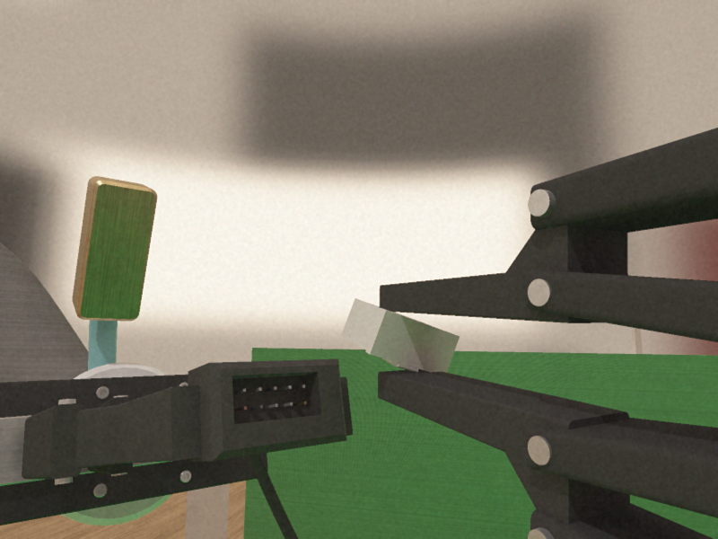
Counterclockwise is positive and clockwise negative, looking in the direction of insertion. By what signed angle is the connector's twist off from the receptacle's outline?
-14°

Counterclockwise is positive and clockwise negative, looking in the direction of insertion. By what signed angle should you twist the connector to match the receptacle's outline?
+14°

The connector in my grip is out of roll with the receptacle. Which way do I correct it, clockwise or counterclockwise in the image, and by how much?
Counterclockwise, by 14°.

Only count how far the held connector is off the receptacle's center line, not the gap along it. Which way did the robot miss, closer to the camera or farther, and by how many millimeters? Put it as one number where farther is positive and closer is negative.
+33.3 mm

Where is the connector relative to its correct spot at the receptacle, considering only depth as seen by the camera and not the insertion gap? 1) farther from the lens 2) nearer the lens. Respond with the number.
1

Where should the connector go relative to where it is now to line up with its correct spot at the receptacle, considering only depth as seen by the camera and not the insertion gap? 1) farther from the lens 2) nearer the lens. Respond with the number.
2

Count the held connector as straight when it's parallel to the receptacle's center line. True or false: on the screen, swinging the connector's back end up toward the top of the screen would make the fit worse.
False

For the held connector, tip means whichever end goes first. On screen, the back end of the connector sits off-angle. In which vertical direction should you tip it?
Up

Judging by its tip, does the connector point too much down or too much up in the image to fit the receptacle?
up

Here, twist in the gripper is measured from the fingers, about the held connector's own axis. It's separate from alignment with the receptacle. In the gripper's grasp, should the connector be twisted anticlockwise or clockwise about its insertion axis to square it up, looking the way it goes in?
Anticlockwise

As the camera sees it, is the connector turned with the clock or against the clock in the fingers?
with

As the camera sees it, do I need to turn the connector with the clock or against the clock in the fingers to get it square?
against

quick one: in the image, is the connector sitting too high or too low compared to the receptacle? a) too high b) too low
a

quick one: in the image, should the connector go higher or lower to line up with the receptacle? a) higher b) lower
b

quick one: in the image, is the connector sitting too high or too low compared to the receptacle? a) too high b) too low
a

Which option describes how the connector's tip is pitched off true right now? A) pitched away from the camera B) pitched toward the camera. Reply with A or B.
A

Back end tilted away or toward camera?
toward

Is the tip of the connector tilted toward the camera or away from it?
away
